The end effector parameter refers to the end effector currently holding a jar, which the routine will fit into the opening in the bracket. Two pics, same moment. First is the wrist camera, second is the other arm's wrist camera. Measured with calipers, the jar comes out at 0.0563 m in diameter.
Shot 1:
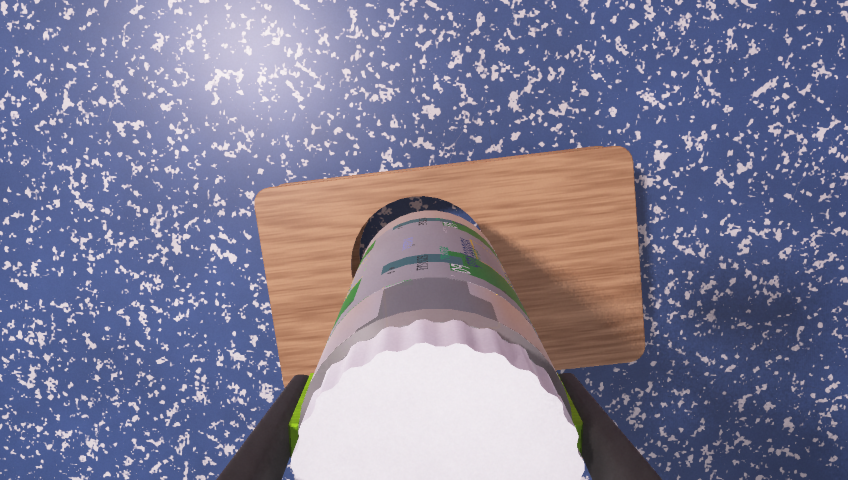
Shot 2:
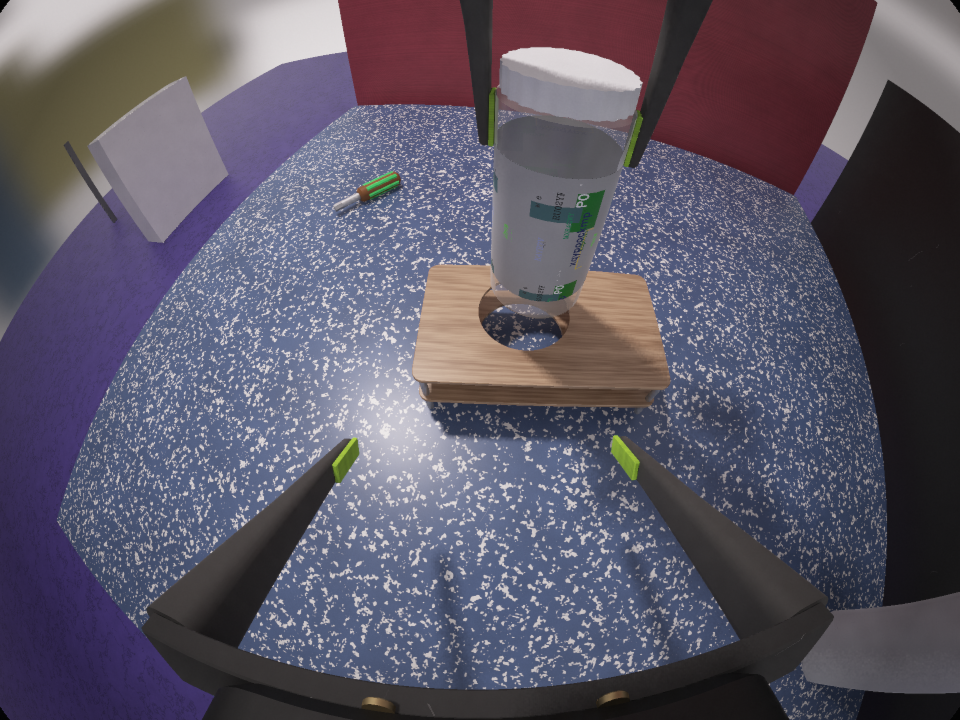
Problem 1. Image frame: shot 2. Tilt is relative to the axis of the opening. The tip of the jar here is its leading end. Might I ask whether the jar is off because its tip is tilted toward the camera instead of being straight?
No
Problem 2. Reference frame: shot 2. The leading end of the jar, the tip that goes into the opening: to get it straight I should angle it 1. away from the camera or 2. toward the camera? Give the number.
2
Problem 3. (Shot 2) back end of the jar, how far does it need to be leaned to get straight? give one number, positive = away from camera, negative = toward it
+3°
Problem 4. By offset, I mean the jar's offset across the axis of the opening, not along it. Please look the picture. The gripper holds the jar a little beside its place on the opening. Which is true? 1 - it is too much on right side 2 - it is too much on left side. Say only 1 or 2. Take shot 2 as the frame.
1
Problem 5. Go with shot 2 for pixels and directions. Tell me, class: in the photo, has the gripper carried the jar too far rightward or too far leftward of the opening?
It has carried it too far rightward.
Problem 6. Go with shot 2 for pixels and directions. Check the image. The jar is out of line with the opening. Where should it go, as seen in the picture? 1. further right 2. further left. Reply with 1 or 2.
2
